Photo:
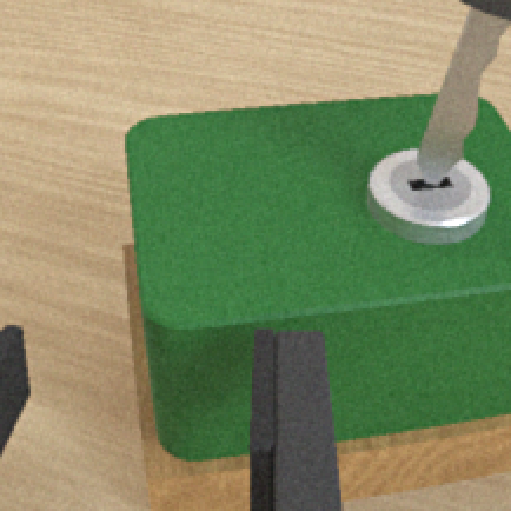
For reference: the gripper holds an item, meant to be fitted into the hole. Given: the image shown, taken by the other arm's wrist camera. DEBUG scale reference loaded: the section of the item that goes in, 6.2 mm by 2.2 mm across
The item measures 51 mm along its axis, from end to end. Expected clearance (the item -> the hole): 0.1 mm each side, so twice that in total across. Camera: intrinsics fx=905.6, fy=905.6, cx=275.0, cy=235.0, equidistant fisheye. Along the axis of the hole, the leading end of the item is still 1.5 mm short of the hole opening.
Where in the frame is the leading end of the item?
(431, 179)
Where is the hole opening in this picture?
(430, 183)
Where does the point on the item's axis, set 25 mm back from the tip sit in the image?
(487, 32)
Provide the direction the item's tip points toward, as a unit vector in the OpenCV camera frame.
[-0.19, 0.72, 0.67]
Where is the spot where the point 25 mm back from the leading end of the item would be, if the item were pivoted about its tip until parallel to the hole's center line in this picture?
(455, 26)
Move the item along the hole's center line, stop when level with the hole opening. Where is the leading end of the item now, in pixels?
(430, 187)
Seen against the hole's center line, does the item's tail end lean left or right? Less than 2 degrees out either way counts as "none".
right
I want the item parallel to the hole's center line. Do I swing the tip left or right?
right
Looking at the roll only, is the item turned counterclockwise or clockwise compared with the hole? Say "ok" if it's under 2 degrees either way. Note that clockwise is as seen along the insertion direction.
clockwise
